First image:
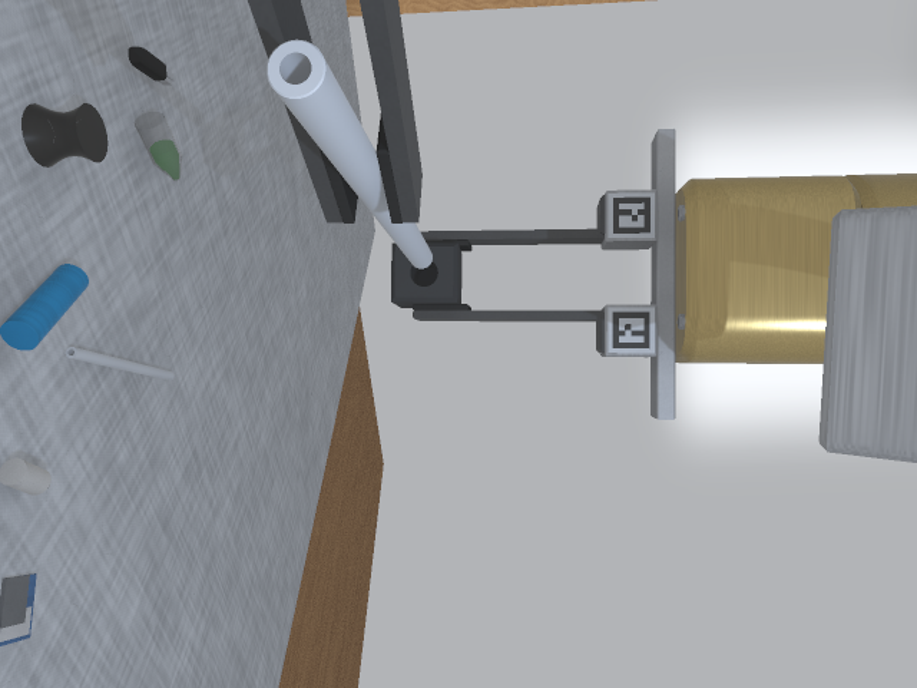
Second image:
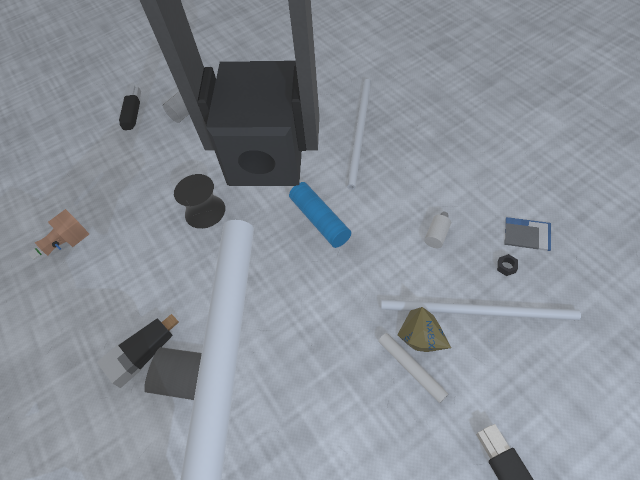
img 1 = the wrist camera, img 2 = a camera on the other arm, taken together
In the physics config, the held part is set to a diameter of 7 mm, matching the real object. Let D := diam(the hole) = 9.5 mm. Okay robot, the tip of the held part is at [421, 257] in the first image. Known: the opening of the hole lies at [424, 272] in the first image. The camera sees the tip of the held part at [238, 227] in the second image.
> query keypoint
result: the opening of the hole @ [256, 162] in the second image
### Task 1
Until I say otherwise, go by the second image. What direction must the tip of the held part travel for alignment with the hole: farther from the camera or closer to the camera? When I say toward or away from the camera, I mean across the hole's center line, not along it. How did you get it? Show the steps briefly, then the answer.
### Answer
Tip at [238, 227], hole at [256, 162]
Gap along the axis ≈ 20.2 mm
Pushed straight in, it lands at [248, 158]
Its miss has a component of 2.4 px closer to the camera
Scale that way ≈ 2.5 px/mm
Offset = 2.4 / 2.5 = 1.0 mm
Answer: Farther

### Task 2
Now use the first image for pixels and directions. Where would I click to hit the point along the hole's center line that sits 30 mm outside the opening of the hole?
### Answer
[412, 258]

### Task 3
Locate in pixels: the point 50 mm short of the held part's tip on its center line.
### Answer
[397, 221]

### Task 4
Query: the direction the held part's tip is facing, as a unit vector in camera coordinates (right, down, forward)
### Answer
[0.06, 0.04, 1.00]

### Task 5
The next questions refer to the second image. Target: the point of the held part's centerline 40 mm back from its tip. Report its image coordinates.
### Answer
[211, 410]

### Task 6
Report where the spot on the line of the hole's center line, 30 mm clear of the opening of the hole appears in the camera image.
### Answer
[242, 269]

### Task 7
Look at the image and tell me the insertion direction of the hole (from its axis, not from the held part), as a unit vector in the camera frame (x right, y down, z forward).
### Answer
[0.04, -0.87, 0.50]

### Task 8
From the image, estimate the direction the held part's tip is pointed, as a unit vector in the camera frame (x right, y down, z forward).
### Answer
[0.04, -0.86, 0.50]

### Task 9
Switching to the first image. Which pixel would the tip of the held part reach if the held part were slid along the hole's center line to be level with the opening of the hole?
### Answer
[428, 267]

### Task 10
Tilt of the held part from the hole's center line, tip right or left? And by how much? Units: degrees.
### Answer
0°
